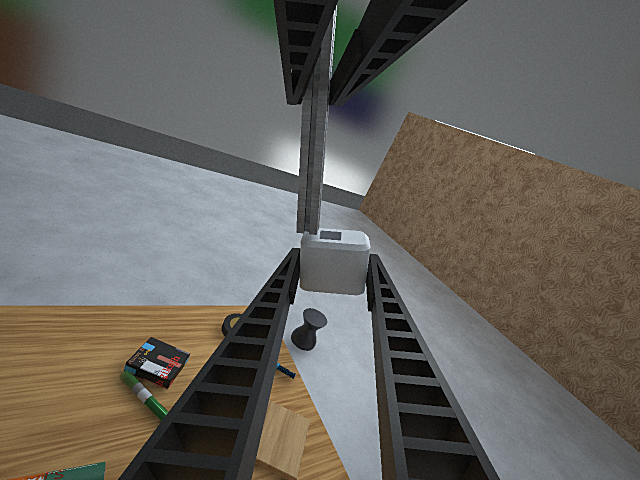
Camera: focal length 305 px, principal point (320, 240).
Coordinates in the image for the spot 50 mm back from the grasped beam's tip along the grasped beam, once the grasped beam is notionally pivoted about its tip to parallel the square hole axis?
(311, 122)
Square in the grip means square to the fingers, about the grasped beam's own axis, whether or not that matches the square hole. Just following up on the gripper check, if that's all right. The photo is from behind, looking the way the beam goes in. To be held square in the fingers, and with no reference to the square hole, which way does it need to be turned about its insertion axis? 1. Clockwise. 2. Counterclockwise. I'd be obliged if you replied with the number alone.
2
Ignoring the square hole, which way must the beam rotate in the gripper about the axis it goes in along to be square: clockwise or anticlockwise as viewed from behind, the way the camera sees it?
anticlockwise
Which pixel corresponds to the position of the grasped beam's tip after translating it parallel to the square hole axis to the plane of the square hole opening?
(307, 234)
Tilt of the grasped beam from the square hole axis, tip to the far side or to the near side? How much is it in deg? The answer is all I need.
far side, 0.1°
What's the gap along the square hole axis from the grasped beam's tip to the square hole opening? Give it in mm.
2 mm
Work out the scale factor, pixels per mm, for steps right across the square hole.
2.0
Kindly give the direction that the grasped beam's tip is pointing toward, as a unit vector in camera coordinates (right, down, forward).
[-0.08, 0.91, 0.41]
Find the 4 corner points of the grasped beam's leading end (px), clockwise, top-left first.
(299, 225), (319, 227), (316, 235), (296, 232)
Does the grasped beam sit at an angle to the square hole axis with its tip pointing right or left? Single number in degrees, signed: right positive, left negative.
-1.5
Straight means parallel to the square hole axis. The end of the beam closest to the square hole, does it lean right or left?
It leans left.
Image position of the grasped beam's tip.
(308, 230)
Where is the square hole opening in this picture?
(330, 235)
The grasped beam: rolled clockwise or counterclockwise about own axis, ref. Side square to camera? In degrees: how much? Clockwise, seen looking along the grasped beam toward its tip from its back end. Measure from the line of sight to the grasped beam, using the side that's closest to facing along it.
clockwise, 7.6°
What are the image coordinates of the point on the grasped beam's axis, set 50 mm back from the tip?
(314, 122)
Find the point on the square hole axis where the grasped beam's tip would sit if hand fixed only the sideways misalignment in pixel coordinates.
(330, 231)
